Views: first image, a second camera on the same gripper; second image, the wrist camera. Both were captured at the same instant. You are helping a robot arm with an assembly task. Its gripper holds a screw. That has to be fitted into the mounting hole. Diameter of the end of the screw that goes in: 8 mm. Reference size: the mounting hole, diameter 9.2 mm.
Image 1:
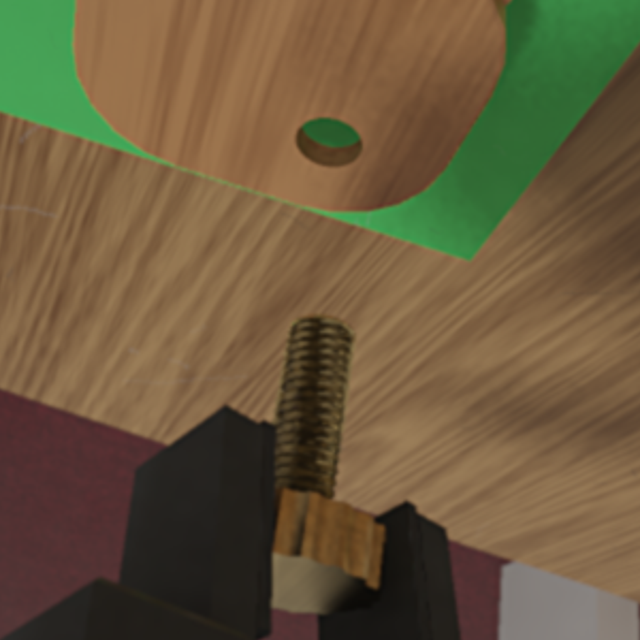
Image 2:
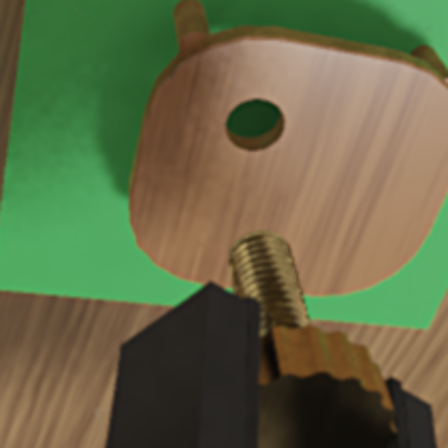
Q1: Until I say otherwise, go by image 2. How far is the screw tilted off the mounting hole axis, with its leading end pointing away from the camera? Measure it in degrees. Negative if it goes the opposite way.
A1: 1
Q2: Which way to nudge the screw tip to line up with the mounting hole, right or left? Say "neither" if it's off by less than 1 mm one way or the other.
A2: Right
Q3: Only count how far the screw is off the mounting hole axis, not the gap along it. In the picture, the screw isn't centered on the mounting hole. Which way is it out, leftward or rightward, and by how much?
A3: Leftward, 3.8 mm
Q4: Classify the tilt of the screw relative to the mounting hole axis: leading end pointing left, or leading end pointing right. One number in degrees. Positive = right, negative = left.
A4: 1
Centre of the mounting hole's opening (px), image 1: [328, 143]
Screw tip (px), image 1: [322, 331]
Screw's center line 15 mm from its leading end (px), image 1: [304, 449]
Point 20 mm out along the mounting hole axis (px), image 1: [304, 259]
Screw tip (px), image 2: [259, 255]
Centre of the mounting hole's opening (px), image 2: [255, 125]
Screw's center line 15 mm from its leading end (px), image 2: [276, 339]
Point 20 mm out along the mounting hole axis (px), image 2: [277, 201]
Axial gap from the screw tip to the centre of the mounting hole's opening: 30.3 mm
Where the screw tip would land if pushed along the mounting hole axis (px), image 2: [229, 129]
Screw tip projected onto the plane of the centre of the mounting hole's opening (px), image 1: [357, 144]
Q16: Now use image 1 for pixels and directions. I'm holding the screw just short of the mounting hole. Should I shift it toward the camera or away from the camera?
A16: I should shift it away from the camera.
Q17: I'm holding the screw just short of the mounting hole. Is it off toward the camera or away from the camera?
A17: It's off toward the camera.
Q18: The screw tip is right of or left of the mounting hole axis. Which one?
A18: Right
